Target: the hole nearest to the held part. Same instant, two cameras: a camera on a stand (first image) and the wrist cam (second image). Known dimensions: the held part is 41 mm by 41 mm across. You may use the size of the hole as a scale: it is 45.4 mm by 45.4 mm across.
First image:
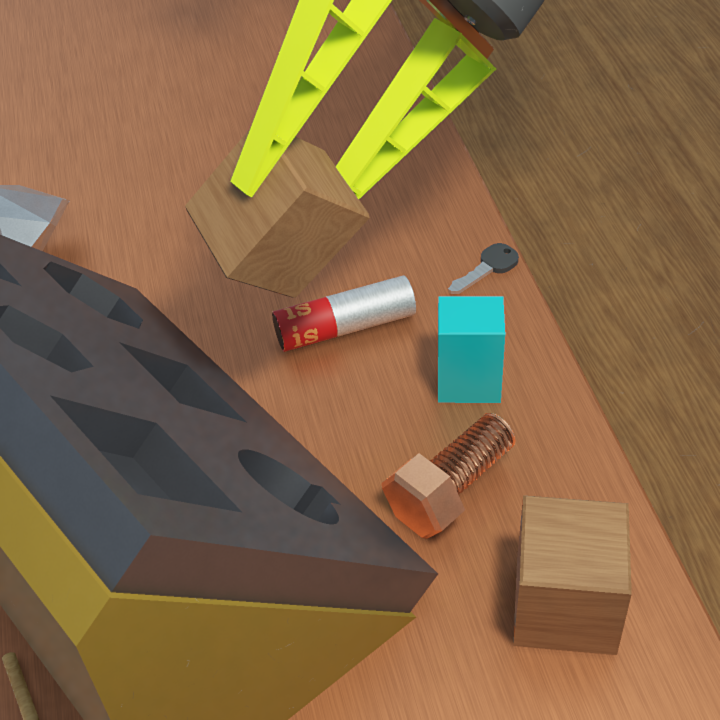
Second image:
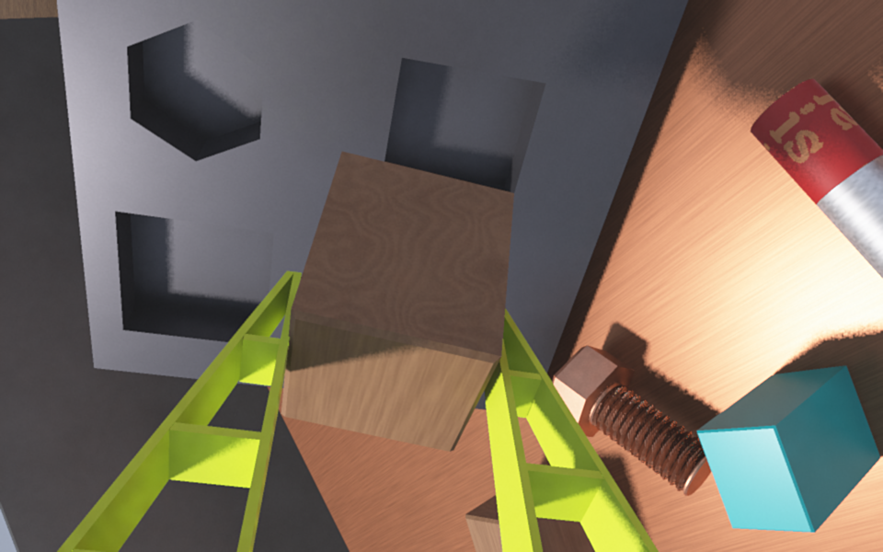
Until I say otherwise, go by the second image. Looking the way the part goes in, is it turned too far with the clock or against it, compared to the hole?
With it
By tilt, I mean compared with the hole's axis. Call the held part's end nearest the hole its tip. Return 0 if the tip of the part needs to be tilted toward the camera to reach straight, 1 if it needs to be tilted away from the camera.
1
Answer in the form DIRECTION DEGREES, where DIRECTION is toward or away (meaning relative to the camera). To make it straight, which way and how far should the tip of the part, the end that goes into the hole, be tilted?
away 13
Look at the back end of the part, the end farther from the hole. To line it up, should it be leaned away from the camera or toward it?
Toward it
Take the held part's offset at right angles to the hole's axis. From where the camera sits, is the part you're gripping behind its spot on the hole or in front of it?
In front
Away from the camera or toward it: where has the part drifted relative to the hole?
Toward it
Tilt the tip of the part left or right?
Left
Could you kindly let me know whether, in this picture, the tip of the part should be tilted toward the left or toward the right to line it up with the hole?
The tip should be tilted toward the left.
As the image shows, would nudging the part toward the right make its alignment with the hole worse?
No
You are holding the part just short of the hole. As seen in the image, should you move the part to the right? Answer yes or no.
Yes
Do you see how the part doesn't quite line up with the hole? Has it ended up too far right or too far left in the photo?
It's ended up too far left.
